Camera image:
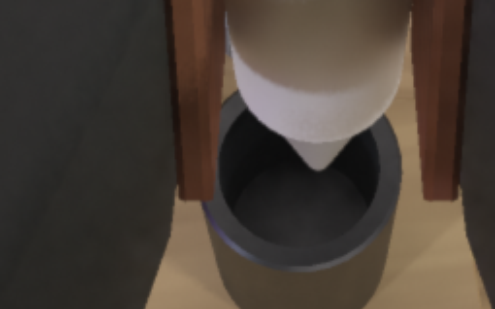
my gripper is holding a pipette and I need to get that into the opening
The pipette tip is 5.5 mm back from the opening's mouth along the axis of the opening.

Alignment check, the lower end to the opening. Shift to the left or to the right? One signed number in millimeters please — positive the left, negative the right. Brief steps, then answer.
Lower end at [318, 158], opening at [299, 165]
Gap along the axis ≈ 5.5 mm
Pushed straight in, it lands at [318, 175]
Its miss has a component of 19.0 px to the right
Scale that way ≈ 11.05 px/mm
Offset = 19.0 / 11.05 = 1.7 mm
Answer: 1.7
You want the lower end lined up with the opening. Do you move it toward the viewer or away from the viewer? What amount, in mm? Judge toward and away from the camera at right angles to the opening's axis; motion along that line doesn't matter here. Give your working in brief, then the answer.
Lower end at [318, 158], opening at [299, 165]
Gap along the axis ≈ 5.5 mm
Pushed straight in, it lands at [318, 175]
Its miss has a component of 9.8 px toward the viewer
Scale that way ≈ 10.88 px/mm
Offset = 9.8 / 10.88 = 0.9 mm
Answer: 0.9 mm away
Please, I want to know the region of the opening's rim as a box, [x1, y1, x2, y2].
[218, 88, 380, 247]
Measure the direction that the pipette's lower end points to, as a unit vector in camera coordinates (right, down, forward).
[0.00, 0.47, 0.88]
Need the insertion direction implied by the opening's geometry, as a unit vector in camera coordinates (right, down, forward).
[0.00, 0.47, 0.88]
